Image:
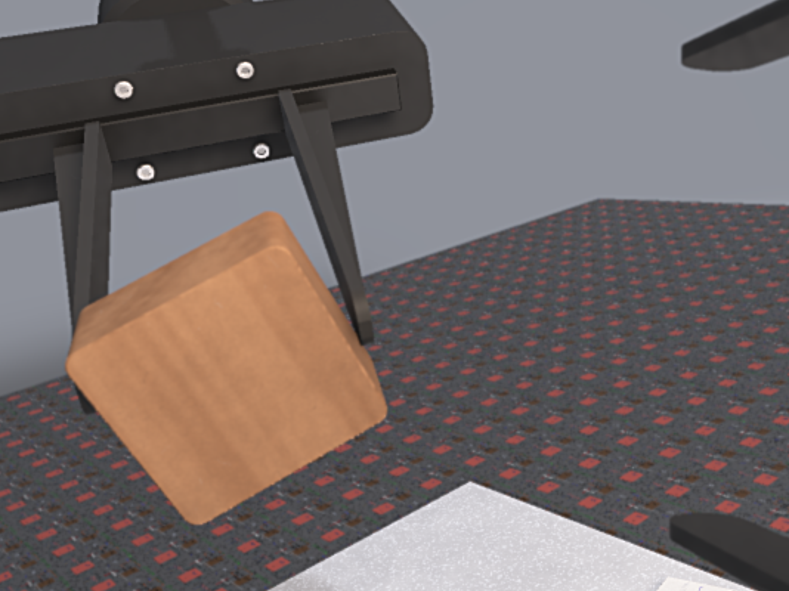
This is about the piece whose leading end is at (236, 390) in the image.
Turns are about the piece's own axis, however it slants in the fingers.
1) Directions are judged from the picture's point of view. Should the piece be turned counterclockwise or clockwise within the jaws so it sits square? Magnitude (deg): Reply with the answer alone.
Clockwise, 19°
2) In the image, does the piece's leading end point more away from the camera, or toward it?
Toward
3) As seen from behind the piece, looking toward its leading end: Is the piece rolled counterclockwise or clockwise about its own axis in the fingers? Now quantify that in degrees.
Clockwise, 19°
